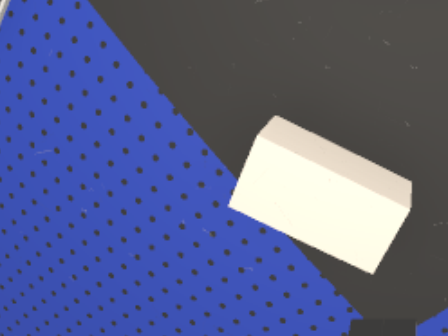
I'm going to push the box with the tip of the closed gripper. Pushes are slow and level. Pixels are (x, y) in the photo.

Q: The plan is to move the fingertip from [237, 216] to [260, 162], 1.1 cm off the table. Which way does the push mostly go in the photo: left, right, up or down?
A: up

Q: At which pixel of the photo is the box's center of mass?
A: [322, 193]

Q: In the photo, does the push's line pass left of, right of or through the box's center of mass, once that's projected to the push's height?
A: Left of it

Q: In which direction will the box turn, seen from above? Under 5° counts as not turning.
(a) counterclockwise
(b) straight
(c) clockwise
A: c
